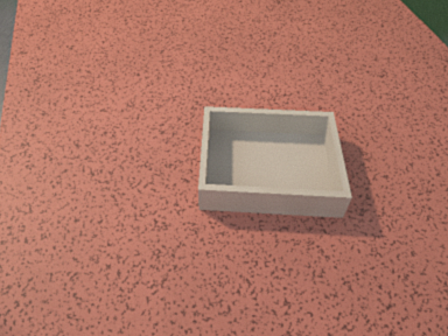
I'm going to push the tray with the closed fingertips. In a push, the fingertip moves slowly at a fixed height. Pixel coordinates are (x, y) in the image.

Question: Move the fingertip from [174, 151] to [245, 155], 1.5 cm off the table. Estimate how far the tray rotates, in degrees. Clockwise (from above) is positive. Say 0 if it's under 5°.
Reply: 0

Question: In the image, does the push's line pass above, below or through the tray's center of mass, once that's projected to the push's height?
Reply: Through it

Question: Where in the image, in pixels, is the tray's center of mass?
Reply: [268, 161]
